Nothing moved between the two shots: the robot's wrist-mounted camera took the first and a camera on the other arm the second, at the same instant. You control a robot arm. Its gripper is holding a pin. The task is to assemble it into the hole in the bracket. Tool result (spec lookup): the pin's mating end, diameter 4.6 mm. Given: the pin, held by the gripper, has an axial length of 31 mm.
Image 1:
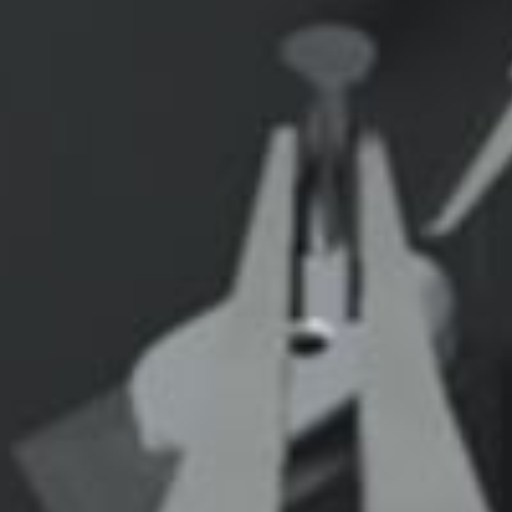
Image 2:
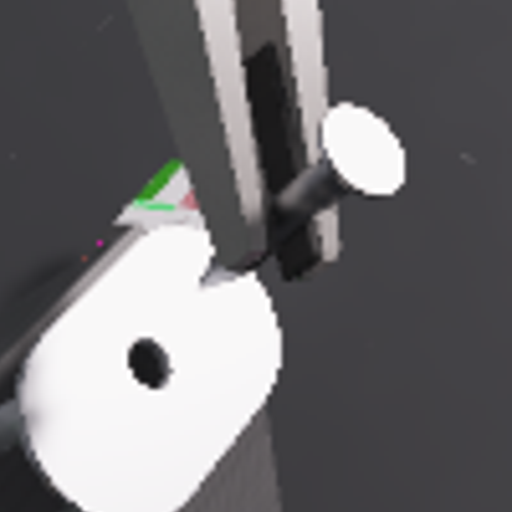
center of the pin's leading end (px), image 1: [324, 267]
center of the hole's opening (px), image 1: [308, 340]
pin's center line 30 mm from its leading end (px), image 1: [328, 61]
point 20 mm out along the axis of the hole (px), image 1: [293, 215]
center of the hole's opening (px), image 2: [150, 363]
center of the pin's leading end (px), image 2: [198, 288]
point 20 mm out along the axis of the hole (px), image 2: [256, 304]
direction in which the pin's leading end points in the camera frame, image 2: [-0.57, 0.48, 0.67]
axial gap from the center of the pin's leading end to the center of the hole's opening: 1.45 cm
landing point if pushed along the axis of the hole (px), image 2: [124, 332]
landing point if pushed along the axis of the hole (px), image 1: [334, 357]

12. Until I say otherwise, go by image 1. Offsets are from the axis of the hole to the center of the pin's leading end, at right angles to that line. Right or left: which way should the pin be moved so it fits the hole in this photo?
left

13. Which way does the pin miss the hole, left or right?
right

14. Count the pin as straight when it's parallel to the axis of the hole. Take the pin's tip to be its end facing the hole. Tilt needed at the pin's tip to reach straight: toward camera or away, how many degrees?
Toward, 5°

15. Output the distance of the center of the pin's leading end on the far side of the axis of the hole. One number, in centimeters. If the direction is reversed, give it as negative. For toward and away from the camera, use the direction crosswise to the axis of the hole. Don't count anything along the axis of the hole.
-0.39

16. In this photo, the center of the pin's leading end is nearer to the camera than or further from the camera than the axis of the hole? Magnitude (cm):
nearer, 0.39 cm

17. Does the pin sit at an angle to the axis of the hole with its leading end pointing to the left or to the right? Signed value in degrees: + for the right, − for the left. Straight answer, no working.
-5
